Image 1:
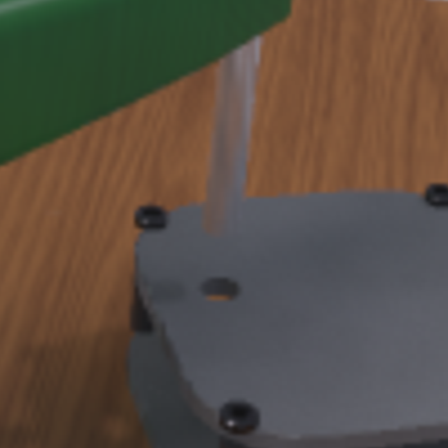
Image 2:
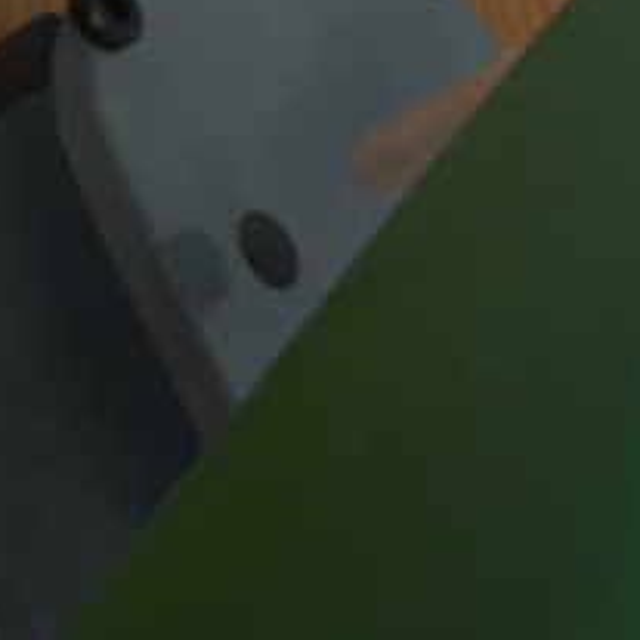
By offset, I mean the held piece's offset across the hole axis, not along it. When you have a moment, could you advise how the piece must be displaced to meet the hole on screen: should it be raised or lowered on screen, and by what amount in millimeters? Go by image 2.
Lowered, 1.3 mm
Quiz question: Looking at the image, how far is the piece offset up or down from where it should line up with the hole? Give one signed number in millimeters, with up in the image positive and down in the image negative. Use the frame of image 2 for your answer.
+1.3 mm
